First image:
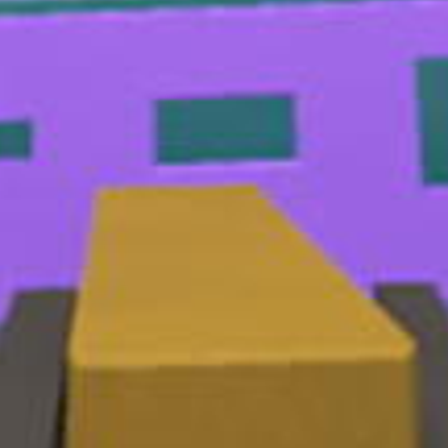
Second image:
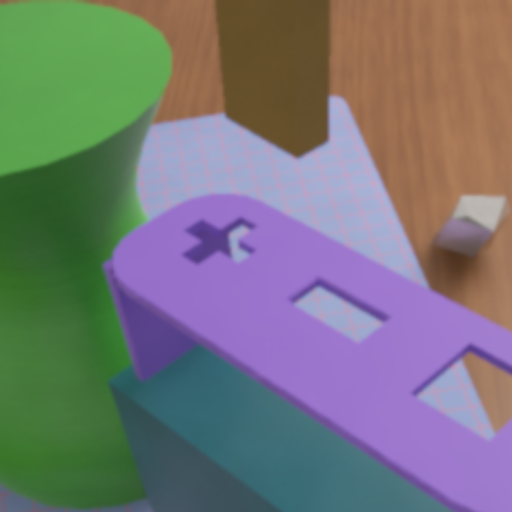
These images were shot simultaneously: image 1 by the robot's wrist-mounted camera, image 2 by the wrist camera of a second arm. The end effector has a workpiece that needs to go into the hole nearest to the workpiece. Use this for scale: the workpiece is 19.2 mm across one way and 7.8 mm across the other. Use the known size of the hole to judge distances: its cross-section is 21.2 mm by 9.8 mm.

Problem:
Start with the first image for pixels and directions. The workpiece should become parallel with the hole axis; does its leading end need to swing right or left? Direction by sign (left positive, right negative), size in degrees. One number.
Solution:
-3

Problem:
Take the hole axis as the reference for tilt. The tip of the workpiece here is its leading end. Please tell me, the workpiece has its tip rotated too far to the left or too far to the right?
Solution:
Too far to the left.

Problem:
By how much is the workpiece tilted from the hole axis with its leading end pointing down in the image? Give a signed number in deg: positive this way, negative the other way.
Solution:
2

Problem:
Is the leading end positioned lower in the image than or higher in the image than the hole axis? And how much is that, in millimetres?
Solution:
lower, 7.0 mm

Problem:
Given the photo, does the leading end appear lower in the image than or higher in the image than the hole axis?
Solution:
lower
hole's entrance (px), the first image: (225, 131)
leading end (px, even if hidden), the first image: (175, 217)
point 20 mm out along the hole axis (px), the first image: (229, 143)
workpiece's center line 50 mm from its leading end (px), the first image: (195, 276)
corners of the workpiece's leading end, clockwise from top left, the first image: (102, 190), (248, 187), (249, 243), (102, 246)
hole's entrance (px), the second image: (337, 308)
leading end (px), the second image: (276, 132)
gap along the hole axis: 40.1 mm
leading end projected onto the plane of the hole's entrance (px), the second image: (292, 309)
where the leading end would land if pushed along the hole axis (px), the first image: (178, 180)

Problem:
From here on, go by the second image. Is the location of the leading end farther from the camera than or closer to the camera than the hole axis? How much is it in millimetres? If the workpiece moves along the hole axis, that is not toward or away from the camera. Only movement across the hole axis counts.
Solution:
farther, 0.6 mm
